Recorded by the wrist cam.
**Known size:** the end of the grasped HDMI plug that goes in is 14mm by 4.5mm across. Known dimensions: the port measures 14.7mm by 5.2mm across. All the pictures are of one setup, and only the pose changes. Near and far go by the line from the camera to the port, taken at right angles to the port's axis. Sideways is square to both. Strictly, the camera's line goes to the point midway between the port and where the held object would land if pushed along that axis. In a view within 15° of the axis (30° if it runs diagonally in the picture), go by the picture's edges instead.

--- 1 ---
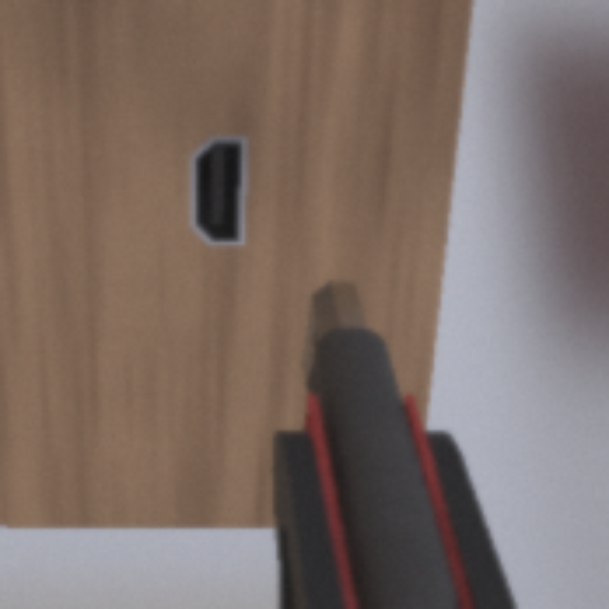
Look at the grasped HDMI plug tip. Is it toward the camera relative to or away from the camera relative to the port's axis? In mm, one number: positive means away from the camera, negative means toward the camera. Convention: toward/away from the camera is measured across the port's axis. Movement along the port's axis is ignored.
+10
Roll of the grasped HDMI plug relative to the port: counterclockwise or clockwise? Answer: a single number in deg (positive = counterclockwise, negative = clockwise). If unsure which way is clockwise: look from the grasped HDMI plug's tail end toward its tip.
-4
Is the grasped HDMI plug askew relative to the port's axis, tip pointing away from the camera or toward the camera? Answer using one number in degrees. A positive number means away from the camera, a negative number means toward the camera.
+3
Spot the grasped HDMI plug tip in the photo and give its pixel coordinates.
x=326, y=330
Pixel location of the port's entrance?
x=218, y=192
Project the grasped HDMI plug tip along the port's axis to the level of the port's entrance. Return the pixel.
x=308, y=249

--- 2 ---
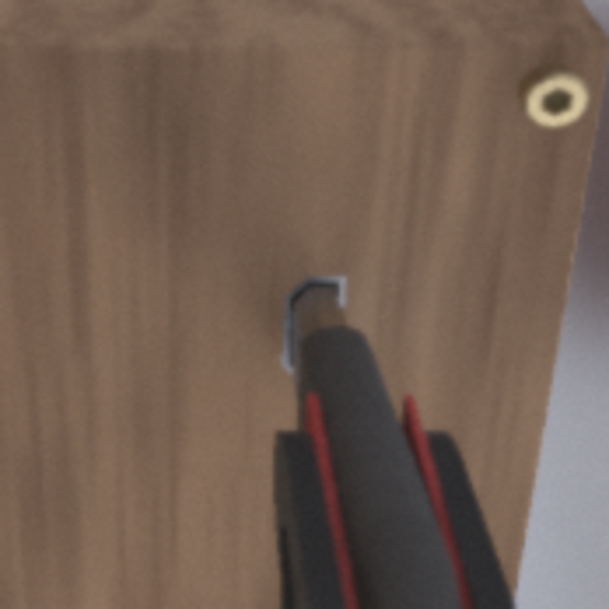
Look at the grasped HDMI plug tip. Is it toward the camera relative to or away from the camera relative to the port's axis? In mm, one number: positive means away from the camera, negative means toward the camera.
0
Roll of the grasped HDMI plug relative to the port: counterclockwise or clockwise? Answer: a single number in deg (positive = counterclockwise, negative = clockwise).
0
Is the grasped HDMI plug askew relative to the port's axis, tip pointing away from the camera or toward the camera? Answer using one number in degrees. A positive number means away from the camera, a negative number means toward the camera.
+7
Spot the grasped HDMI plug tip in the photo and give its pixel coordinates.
x=312, y=340
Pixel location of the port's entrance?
x=312, y=330
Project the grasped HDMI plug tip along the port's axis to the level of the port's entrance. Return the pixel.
x=310, y=331

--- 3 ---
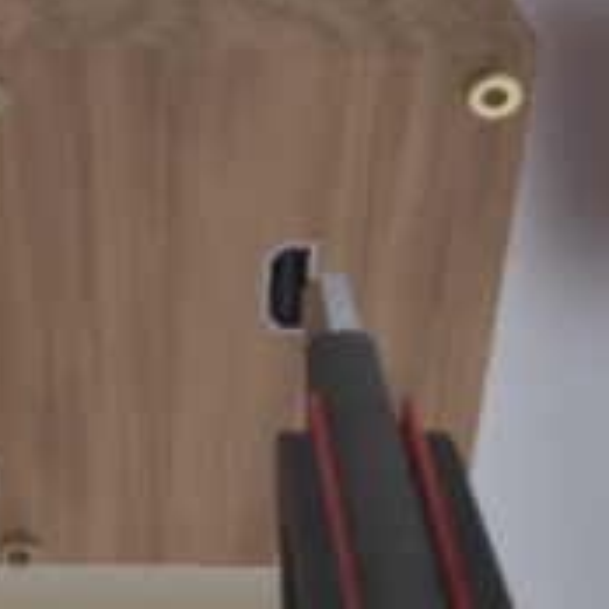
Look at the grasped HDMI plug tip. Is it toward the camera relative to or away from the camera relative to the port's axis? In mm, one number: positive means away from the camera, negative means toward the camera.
-15
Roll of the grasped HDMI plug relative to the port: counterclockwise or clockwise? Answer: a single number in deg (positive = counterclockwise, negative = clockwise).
+3
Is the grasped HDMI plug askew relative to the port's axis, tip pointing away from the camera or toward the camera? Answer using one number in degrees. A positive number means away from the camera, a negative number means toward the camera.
-1
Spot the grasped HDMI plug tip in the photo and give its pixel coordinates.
x=322, y=317
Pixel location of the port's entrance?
x=288, y=288
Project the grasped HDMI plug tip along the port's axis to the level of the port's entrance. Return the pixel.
x=298, y=201

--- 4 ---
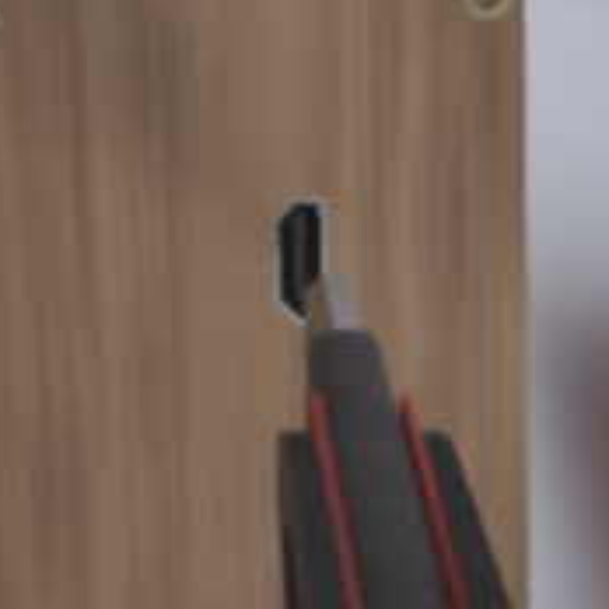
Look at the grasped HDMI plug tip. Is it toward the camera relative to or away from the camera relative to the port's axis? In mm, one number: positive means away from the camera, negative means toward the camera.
0
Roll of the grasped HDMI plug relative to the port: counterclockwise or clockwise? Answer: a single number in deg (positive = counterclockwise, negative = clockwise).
0
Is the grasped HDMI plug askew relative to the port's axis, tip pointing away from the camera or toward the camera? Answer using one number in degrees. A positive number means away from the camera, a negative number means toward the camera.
-15
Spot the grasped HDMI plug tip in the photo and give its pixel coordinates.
x=324, y=320
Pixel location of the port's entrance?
x=300, y=260
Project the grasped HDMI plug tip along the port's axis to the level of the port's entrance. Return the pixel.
x=302, y=262

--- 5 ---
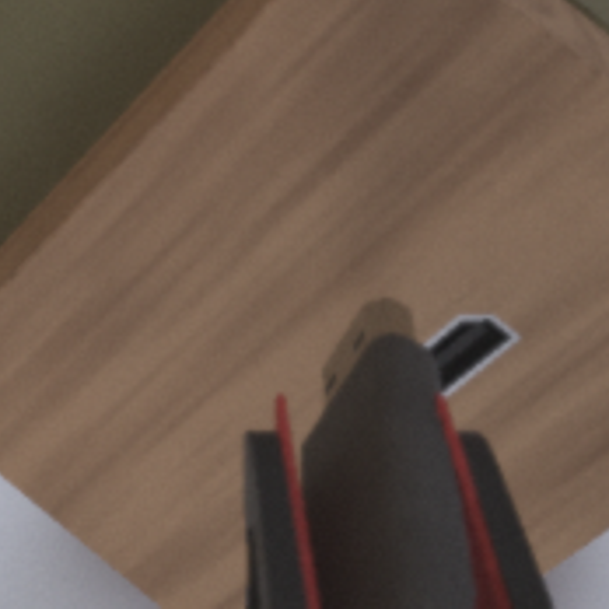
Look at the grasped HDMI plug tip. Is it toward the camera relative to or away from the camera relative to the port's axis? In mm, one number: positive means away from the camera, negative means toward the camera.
-7
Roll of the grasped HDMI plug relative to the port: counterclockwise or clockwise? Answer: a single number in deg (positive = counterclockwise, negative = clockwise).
+12
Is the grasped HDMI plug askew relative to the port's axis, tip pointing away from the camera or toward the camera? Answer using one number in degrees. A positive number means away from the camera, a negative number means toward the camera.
+2
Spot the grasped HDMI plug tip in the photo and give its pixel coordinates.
x=361, y=343
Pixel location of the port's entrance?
x=450, y=358
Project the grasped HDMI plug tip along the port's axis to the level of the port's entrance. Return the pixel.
x=360, y=299

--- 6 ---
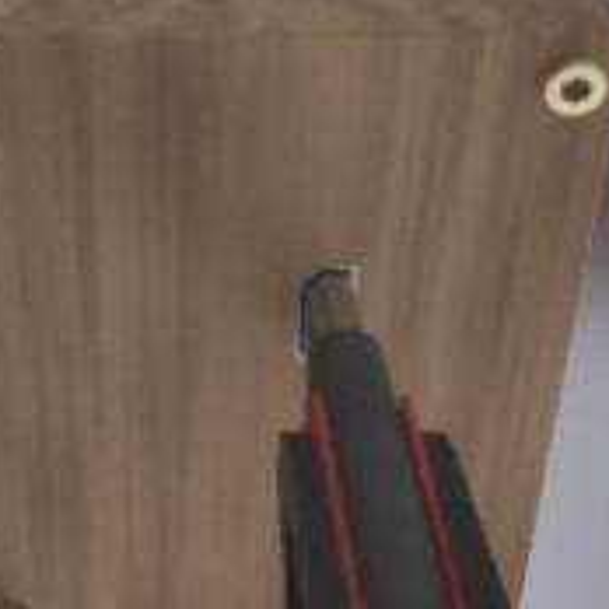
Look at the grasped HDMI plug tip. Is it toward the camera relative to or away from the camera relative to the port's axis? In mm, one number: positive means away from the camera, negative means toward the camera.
0
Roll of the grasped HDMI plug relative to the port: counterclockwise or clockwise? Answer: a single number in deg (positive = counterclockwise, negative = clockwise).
0
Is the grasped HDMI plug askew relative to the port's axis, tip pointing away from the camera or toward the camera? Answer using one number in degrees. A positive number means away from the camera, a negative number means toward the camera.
0
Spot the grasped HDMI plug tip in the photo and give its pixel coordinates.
x=324, y=320
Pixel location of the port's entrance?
x=324, y=319
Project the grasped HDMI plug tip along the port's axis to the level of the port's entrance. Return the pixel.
x=324, y=319

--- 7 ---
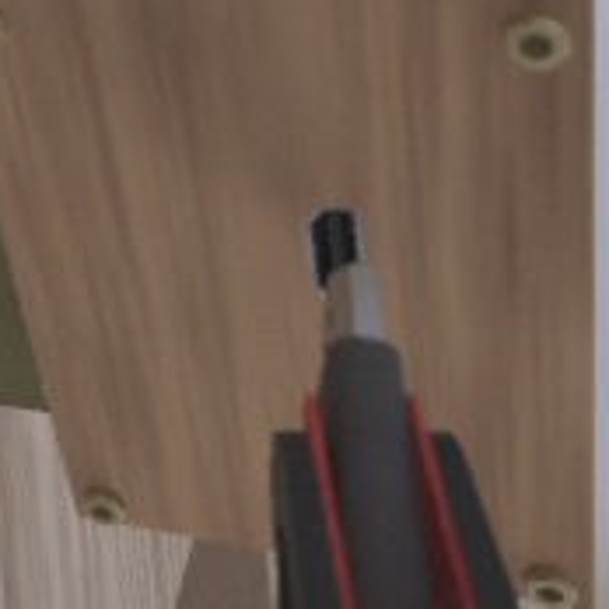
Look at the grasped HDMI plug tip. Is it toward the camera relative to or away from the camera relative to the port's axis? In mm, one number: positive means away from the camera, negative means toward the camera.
-3
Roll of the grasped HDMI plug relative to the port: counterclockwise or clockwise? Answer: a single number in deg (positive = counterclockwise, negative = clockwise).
-11
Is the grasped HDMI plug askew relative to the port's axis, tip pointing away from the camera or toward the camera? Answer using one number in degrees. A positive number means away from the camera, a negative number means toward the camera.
-11
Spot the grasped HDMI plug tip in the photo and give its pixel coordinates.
x=345, y=298
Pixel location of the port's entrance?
x=336, y=256
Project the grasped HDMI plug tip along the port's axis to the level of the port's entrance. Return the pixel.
x=350, y=239

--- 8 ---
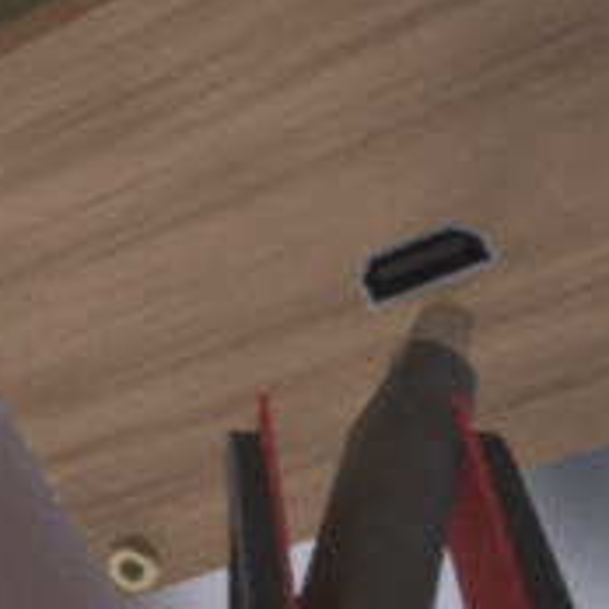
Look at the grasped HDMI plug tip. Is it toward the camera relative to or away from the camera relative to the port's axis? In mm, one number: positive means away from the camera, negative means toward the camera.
+5
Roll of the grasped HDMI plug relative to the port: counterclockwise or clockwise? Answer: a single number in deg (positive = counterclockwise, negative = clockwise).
+36
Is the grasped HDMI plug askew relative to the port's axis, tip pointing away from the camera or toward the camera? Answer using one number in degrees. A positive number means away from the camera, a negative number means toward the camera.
-7
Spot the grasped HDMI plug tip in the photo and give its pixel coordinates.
x=427, y=341
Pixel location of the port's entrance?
x=421, y=262
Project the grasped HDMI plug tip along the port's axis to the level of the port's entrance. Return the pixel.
x=423, y=299
